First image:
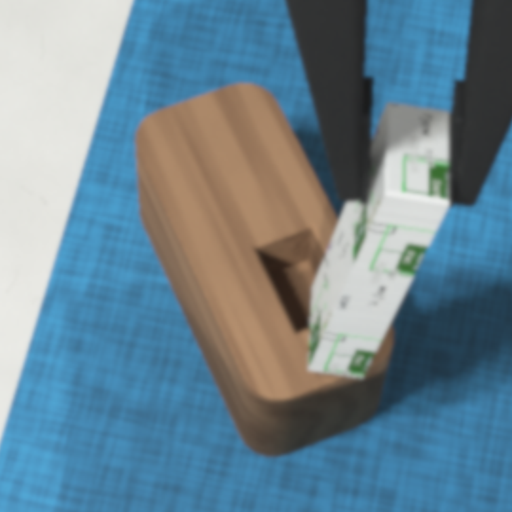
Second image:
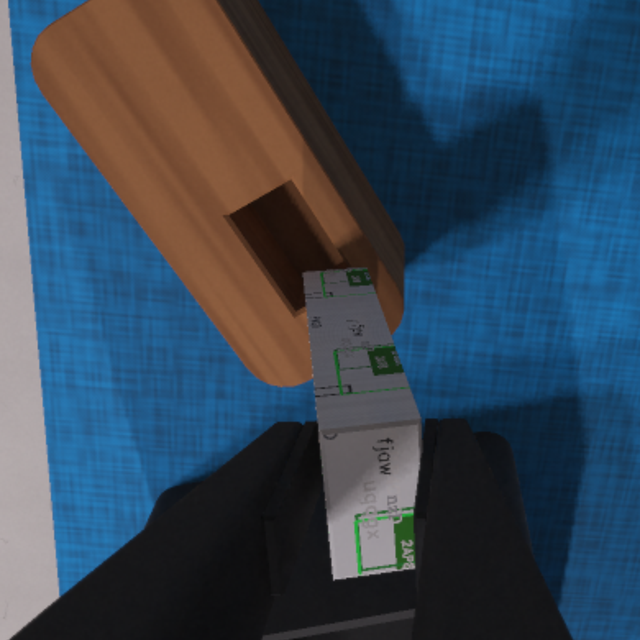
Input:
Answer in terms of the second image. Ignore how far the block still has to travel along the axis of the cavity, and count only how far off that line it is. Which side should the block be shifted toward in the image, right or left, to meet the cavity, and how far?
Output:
Left, 14.6 mm
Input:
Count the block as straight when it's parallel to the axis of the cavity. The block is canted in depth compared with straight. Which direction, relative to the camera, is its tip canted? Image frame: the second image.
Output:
Away from the camera
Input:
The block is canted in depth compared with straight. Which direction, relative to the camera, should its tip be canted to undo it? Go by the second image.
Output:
Toward the camera
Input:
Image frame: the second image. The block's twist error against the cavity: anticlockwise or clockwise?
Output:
The twist error is clockwise.
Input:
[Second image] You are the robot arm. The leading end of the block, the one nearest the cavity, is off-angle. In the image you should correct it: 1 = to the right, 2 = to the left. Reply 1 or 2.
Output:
1
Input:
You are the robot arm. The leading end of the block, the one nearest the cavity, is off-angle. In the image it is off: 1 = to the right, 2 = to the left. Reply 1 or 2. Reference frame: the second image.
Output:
2
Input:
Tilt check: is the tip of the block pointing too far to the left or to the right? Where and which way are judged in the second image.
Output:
left
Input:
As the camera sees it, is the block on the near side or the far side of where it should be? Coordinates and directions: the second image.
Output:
the far side
